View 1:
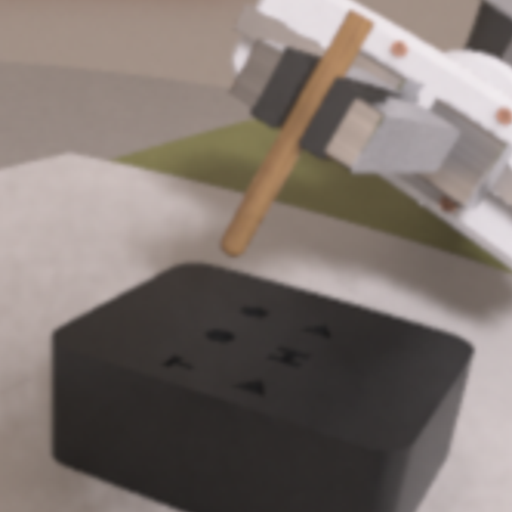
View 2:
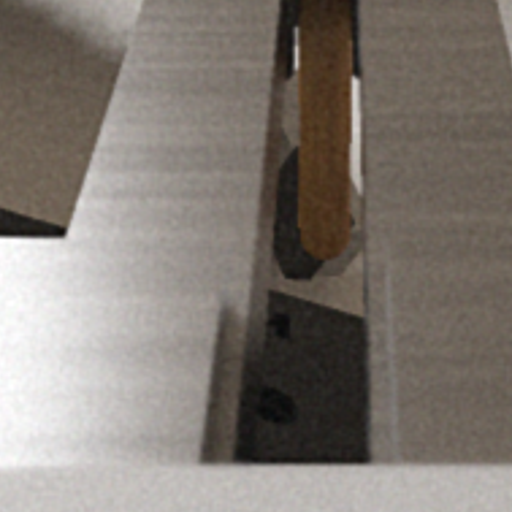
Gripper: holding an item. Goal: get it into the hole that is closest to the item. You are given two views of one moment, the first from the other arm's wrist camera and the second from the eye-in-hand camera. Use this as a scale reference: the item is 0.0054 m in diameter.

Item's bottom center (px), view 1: [227, 254]
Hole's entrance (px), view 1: [219, 335]
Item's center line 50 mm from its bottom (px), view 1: [353, 31]
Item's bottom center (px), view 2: [325, 254]
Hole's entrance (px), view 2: [270, 404]
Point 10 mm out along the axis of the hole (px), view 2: [301, 321]
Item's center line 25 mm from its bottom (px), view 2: [324, 39]
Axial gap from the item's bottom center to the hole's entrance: 17.7 mm
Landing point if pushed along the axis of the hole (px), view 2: [269, 401]
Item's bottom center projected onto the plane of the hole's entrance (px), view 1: [219, 336]
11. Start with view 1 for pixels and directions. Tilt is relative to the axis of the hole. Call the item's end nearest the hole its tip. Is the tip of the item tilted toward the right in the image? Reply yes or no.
no
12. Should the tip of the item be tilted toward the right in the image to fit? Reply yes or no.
yes
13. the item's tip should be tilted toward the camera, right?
yes
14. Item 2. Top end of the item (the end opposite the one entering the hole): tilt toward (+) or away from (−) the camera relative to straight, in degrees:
2°
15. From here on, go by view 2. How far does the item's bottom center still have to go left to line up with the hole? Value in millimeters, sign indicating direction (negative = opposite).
-0.2
